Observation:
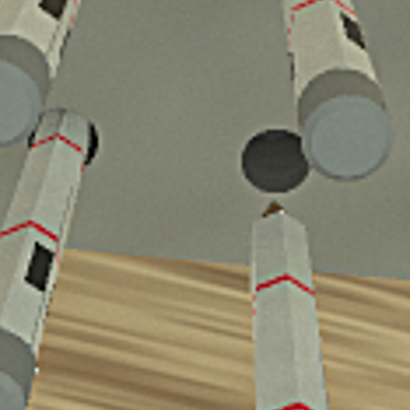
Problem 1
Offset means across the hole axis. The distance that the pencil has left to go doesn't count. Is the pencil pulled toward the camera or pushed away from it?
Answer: pushed
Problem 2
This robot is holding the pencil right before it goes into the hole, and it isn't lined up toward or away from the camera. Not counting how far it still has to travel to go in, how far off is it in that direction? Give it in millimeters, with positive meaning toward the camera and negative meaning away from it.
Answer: -5.0 mm
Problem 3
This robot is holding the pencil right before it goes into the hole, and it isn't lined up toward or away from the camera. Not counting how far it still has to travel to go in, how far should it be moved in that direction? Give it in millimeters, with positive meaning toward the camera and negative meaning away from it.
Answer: +5.0 mm
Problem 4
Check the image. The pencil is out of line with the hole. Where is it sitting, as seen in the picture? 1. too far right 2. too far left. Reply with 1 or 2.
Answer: 2
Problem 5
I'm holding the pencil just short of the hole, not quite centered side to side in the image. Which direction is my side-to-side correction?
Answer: Rightward.
